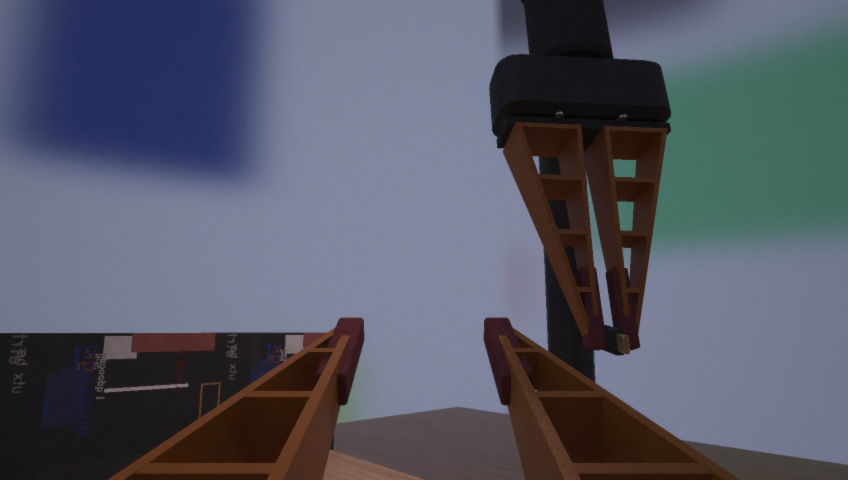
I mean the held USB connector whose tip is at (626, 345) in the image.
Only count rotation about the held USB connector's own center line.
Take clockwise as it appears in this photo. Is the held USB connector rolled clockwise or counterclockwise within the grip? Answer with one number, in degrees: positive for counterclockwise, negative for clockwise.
6.3

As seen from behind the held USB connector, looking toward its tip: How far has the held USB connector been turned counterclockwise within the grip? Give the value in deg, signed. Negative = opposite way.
-6.3

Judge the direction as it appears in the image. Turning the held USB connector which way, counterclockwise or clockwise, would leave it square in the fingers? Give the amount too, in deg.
Clockwise, 6.3°
